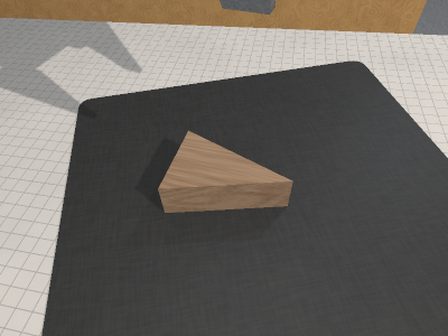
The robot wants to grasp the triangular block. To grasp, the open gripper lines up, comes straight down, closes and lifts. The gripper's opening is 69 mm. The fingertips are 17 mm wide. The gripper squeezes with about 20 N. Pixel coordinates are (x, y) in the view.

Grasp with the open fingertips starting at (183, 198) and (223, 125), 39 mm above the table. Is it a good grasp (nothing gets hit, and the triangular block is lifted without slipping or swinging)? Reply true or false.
false
